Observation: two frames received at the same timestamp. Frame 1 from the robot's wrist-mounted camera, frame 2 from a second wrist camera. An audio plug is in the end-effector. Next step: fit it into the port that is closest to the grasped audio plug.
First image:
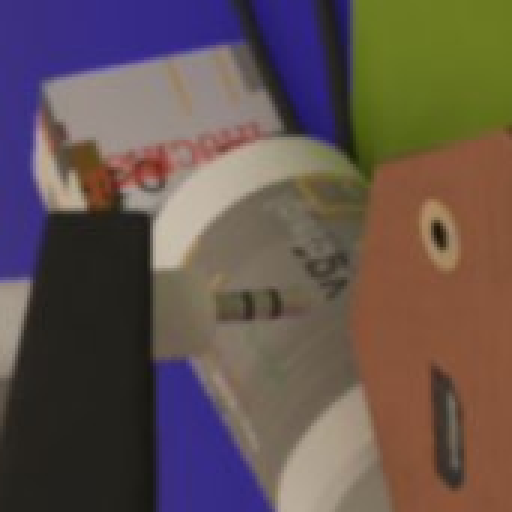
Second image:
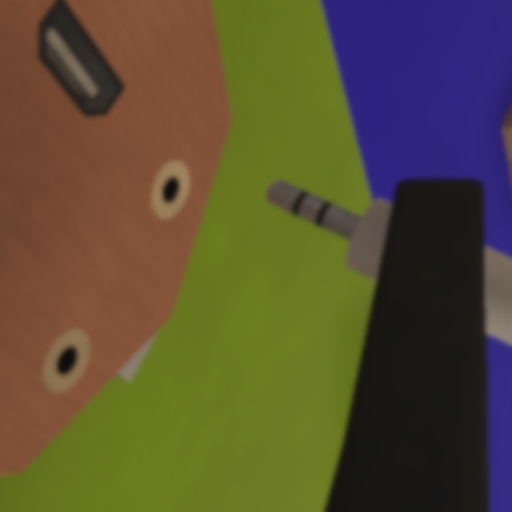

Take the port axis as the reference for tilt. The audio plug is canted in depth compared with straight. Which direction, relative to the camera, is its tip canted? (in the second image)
Toward the camera
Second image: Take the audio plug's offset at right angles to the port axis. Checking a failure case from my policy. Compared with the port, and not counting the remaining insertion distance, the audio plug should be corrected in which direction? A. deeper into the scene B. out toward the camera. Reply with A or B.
A
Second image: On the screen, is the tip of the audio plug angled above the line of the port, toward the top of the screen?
Yes
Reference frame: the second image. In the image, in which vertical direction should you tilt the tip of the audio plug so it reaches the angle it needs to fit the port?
Down
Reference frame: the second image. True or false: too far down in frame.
False
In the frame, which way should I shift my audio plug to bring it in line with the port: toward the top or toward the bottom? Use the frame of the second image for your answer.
bottom
